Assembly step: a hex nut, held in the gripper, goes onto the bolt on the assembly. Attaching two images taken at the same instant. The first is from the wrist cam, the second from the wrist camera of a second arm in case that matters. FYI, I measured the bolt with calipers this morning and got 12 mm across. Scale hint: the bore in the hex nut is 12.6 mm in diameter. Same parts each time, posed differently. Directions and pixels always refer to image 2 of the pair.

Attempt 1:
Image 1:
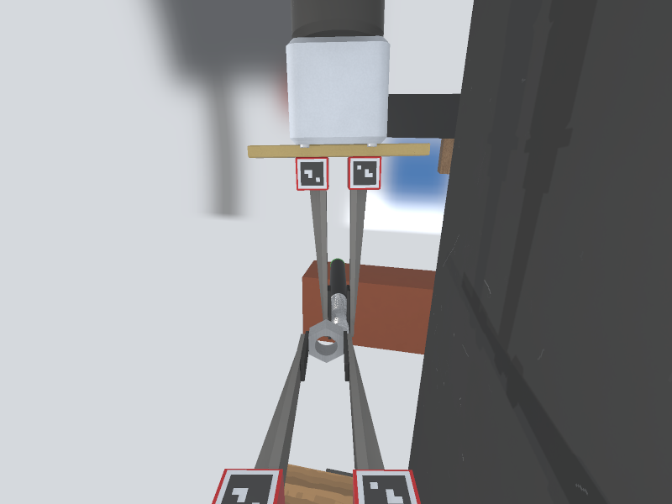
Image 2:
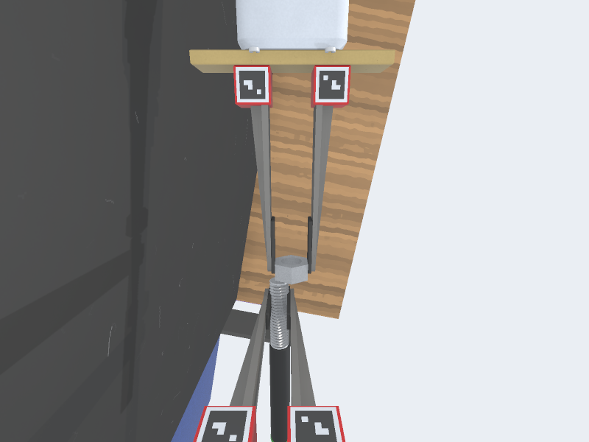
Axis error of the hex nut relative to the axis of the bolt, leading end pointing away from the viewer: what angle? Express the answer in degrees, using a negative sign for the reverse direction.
0
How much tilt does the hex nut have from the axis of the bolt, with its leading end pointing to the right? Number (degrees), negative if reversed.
0
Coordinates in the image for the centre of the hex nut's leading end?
x=291, y=276
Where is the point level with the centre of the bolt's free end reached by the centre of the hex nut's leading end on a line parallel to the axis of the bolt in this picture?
x=291, y=280
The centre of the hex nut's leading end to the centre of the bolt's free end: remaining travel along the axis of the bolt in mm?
2.0 mm

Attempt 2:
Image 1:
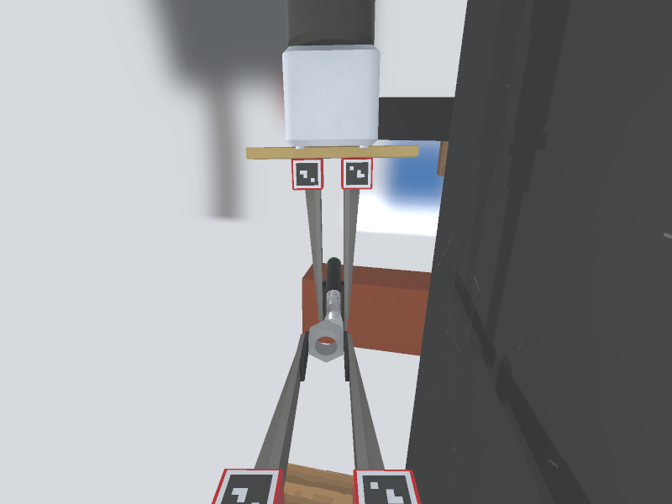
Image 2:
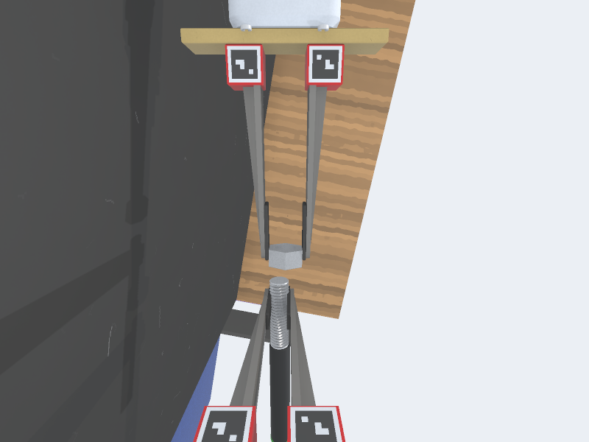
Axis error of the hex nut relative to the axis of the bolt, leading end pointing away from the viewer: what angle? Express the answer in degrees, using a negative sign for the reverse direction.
-3
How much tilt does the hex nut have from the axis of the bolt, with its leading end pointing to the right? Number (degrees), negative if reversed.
-1
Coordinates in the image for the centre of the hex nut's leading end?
x=285, y=264
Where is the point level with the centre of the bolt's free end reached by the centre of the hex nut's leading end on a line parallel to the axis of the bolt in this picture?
x=285, y=280
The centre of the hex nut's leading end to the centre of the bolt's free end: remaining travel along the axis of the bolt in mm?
10.6 mm

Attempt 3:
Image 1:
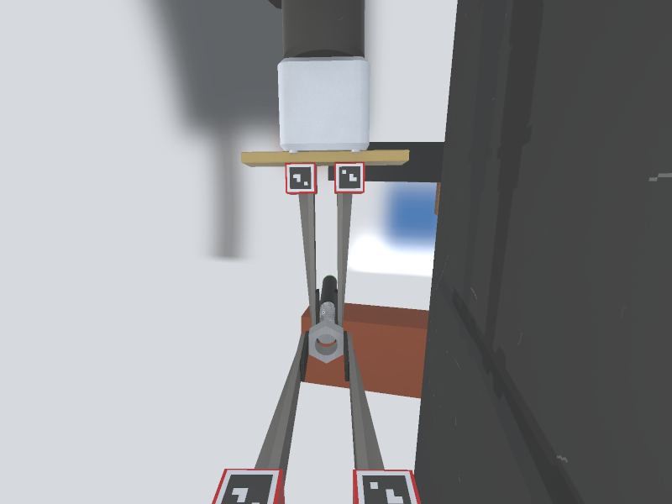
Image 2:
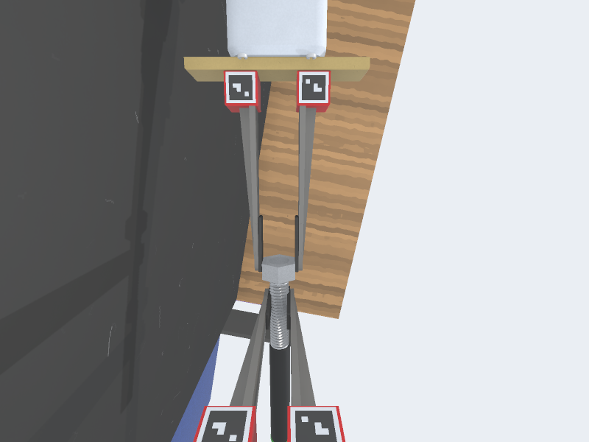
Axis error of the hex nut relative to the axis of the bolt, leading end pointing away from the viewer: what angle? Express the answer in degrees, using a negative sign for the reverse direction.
0
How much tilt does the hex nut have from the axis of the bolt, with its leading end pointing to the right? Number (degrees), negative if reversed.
0
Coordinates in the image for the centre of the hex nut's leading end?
x=279, y=276
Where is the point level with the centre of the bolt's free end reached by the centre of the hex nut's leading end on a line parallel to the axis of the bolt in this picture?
x=279, y=280
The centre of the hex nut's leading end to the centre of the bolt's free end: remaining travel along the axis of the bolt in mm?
2.5 mm
